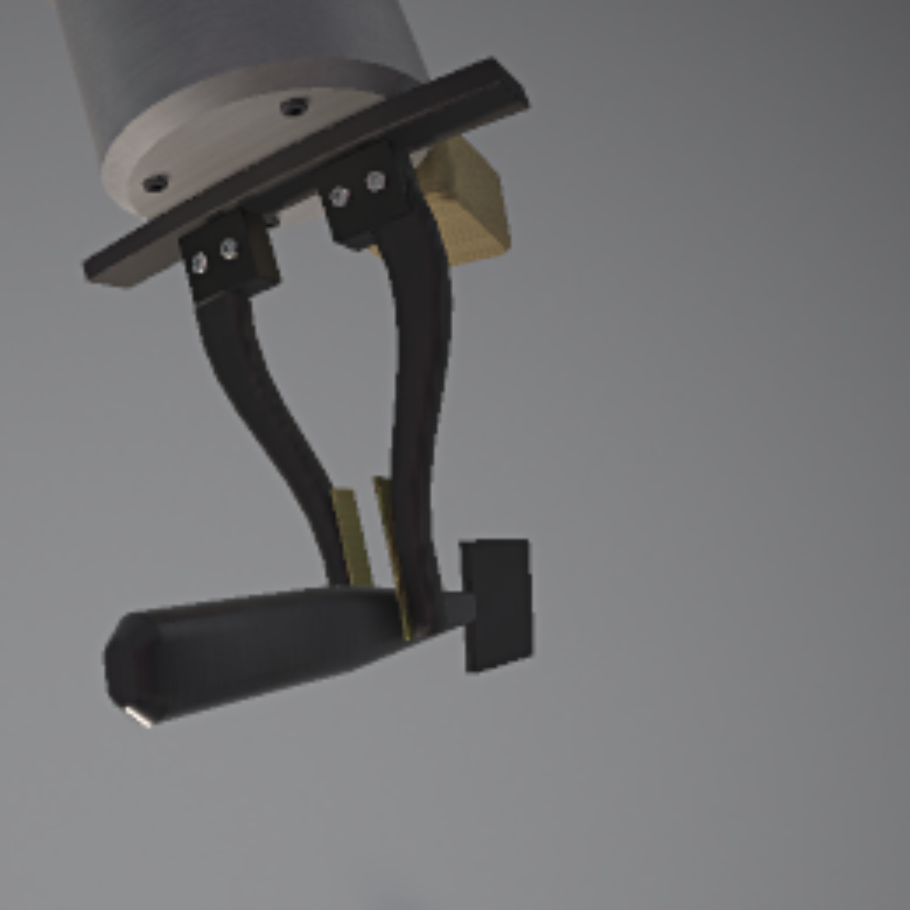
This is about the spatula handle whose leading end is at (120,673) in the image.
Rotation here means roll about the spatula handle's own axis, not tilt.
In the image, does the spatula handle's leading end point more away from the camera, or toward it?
toward
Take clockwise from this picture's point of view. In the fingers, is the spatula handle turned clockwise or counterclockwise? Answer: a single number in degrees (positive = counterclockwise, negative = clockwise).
-8.4
